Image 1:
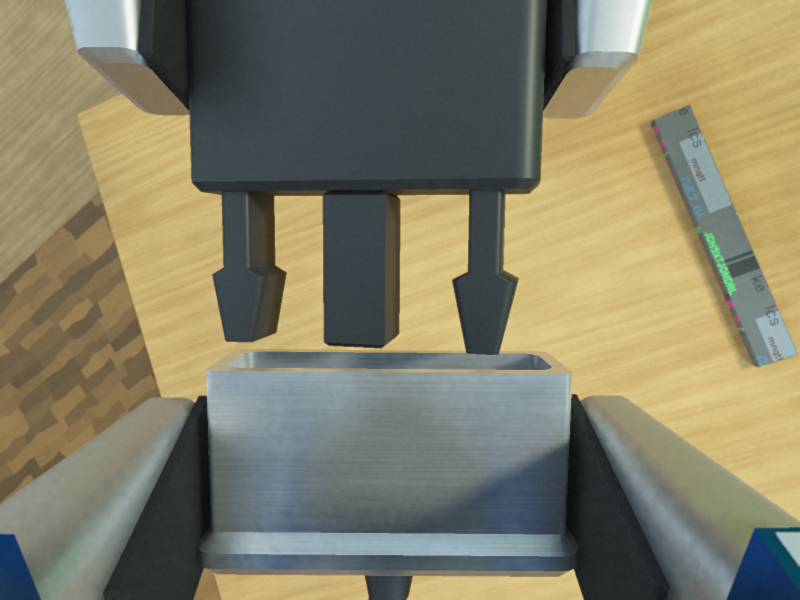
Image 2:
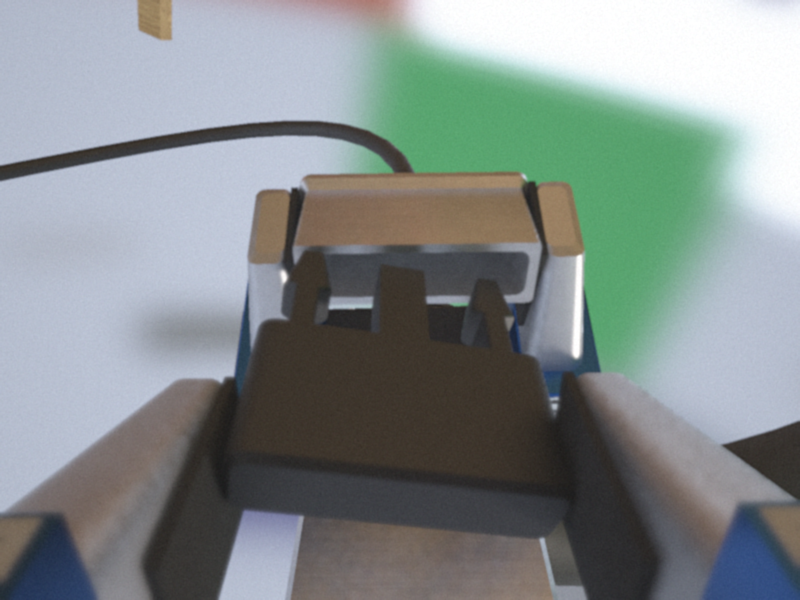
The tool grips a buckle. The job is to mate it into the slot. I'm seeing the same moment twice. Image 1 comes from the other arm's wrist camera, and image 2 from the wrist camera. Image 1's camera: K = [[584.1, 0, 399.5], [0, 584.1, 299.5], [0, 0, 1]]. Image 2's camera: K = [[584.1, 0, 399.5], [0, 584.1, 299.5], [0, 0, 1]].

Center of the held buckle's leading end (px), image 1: [363, 342]
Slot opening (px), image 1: [390, 360]
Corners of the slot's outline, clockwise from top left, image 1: [223, 367], [244, 351], [536, 353], [555, 370]
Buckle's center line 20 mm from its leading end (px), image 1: [363, 172]
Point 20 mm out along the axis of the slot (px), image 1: [391, 192]
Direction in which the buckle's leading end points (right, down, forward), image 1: [-0.01, 0.99, 0.11]
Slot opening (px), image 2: [416, 275]
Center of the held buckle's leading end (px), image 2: [397, 284]
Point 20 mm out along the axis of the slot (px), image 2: [421, 358]
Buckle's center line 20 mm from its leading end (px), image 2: [399, 371]
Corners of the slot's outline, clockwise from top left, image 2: [303, 254], [531, 251], [524, 295], [309, 297]
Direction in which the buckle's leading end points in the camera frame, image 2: [-0.01, -0.63, 0.77]
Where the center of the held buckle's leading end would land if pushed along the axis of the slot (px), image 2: [397, 276]
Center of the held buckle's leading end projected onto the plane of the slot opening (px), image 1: [363, 360]

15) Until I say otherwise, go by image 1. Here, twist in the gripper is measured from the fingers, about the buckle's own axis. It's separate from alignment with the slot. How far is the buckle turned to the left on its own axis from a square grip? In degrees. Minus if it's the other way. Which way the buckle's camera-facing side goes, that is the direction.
12

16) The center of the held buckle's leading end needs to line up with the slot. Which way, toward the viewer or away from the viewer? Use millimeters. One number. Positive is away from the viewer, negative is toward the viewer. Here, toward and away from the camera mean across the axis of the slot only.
0

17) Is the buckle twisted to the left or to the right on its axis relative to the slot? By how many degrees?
12° left

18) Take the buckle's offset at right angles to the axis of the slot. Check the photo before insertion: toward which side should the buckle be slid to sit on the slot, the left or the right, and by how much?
The right, 3 mm

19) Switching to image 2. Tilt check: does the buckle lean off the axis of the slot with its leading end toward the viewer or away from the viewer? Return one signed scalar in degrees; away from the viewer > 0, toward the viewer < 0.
0
